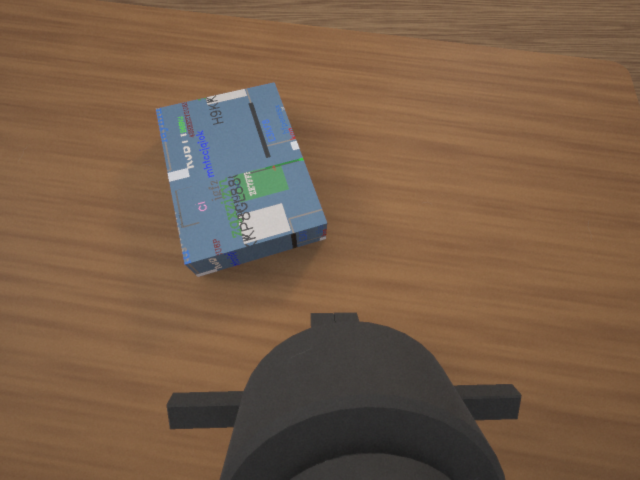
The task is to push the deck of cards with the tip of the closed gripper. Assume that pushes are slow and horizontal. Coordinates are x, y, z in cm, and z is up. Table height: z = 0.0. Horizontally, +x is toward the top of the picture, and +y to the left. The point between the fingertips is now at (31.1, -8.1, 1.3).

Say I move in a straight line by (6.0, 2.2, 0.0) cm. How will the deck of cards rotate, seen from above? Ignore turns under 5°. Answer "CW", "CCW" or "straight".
CCW

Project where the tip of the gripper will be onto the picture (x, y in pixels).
(290, 205)

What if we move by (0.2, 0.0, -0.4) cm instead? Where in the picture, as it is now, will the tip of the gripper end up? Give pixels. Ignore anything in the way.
(332, 318)

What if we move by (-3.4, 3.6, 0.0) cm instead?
(248, 406)

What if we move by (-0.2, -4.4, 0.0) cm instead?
(431, 326)

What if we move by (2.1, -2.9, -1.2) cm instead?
(388, 284)
